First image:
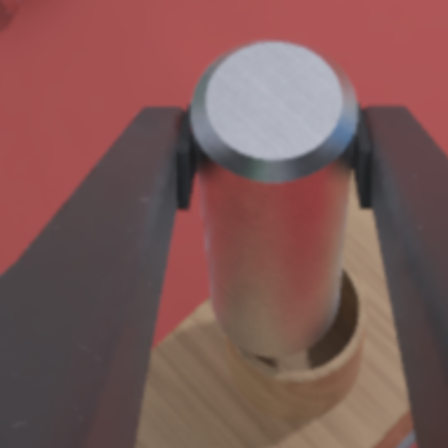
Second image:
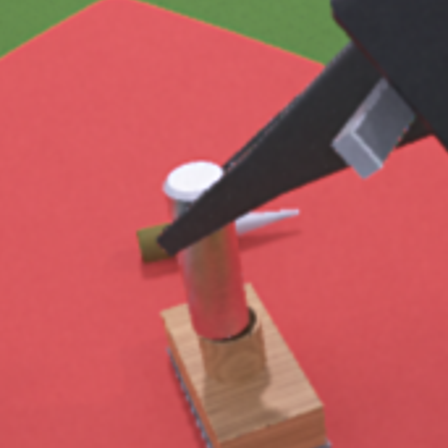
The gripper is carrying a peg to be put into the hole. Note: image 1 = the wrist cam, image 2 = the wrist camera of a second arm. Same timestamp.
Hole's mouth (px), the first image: (295, 307)
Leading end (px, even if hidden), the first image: (275, 298)
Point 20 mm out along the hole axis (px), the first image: (297, 254)
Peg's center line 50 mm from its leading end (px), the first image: (274, 144)
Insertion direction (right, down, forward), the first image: [0.00, 0.64, 0.76]
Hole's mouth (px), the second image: (228, 321)
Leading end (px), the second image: (221, 323)
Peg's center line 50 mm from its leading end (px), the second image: (200, 206)
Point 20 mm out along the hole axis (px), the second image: (220, 277)
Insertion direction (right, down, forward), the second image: [0.04, 0.69, 0.73]
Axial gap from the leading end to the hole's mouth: 2 mm
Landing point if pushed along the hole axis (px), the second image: (221, 327)
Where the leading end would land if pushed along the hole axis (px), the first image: (275, 302)

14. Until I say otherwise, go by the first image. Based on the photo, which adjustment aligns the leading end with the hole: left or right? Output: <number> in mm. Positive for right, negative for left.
3

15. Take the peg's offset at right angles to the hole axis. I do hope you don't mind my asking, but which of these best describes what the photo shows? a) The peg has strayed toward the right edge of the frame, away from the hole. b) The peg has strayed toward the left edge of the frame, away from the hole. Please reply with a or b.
b

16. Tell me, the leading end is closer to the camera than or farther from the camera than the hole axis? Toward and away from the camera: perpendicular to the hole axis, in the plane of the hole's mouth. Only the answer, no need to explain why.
Farther

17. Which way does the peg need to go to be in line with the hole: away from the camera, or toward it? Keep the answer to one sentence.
It needs to go toward the camera.
